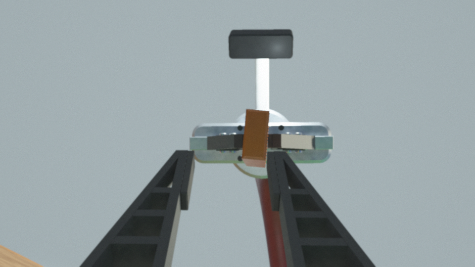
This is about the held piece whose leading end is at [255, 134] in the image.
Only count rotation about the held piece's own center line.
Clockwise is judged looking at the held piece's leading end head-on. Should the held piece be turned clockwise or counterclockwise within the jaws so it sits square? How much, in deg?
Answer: 5° counterclockwise

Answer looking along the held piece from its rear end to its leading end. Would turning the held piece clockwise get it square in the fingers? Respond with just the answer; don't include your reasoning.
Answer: yes
